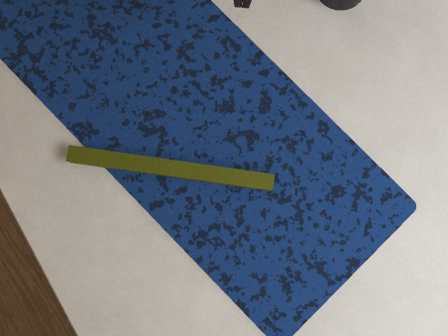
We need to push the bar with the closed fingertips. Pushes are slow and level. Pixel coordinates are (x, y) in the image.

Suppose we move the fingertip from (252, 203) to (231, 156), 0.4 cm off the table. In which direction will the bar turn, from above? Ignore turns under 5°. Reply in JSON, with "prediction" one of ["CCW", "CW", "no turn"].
{"prediction": "CCW"}
